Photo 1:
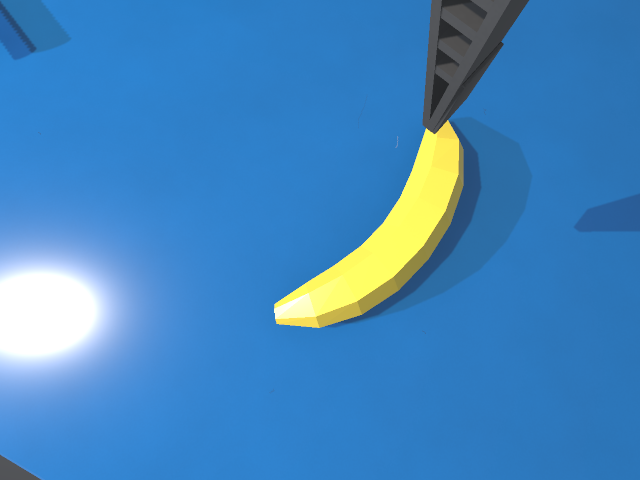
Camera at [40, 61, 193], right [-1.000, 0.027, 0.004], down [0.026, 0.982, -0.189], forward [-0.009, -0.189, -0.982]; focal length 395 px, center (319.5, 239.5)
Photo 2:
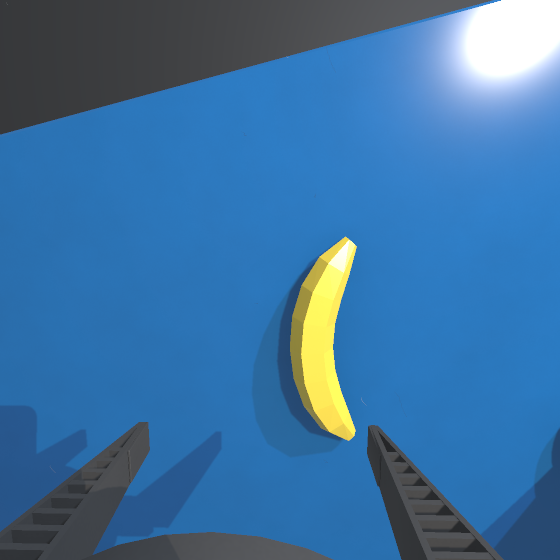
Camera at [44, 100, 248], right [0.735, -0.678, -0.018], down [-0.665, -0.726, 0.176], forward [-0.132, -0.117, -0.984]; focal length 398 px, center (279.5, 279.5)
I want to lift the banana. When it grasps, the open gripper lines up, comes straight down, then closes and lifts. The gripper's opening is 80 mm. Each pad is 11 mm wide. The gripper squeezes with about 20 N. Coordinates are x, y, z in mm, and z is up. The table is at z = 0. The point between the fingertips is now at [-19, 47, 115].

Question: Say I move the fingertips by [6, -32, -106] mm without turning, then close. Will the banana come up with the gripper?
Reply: Yes.
